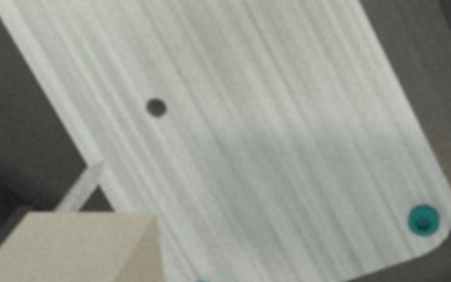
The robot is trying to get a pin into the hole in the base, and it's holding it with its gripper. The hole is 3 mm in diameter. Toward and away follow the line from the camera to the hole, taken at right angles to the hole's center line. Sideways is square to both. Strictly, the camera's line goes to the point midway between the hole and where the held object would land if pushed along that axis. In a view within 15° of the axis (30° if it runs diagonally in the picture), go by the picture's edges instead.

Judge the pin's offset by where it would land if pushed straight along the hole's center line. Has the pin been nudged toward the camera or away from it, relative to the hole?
Away from it
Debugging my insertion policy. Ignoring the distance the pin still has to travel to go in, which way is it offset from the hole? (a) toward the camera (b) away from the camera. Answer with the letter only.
b
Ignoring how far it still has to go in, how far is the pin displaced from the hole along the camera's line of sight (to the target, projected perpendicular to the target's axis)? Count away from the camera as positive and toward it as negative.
+2 mm
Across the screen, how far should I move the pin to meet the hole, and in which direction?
1 mm to the right
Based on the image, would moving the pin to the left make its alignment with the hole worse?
Yes
